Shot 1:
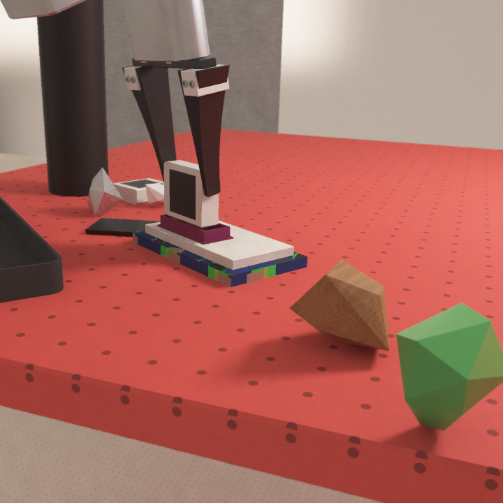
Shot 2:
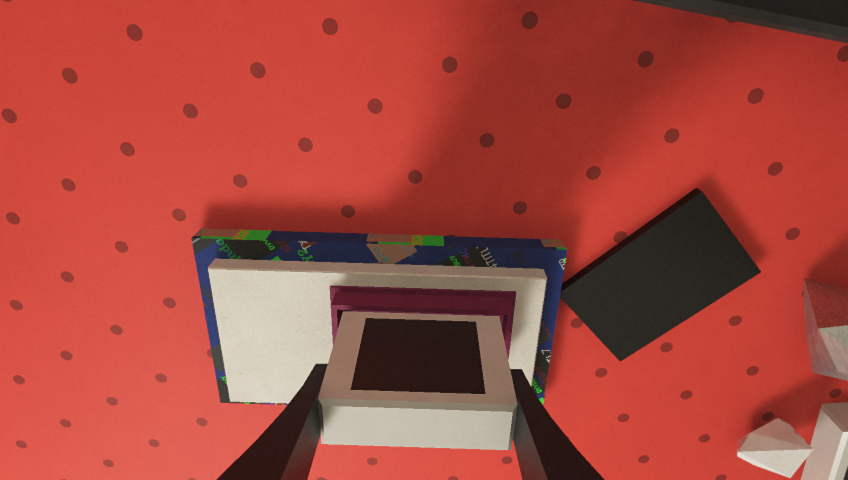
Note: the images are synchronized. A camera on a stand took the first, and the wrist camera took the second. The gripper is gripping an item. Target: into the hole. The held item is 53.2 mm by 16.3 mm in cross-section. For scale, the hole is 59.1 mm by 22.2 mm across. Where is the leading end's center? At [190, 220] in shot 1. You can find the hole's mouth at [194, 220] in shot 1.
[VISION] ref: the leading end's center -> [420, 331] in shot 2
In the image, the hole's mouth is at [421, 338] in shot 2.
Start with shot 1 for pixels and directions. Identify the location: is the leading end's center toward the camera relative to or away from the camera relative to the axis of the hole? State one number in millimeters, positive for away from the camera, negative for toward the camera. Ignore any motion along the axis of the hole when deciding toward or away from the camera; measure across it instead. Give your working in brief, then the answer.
Shot 1: leading end at [190, 220], hole at [194, 220]
Shot 2: leading end at [420, 331], hole at [421, 338]
Let g be the gap along the axis, d the offset away from shot 1's camera, and s the offset to the right in shot 1
s ≈ -3.0 mm
In shot 1 it looks 0.5 mm out along the axis: 0.97 g + 0.25 d = 0.5
In shot 2 it looks -0.3 mm across the axis (right is positive): 0.82 d - 0.57 s = -0.3
Solving: g = 1.1 mm, d = -2.5 mm
So: -2.5
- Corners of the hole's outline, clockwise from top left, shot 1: [163, 215], [185, 211], [226, 226], [204, 230]
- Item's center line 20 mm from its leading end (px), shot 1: [190, 196]
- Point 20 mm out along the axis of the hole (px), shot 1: [194, 197]
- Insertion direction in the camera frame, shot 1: [-0.03, 0.95, 0.31]
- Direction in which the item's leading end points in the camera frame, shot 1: [-0.03, 0.95, 0.31]
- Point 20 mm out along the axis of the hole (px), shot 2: [419, 375]
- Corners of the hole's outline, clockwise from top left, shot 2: [336, 309], [507, 315], [501, 366], [339, 361]
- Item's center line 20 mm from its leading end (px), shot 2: [419, 368]
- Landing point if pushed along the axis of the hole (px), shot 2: [420, 329]
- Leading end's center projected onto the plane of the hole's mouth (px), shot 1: [190, 221]
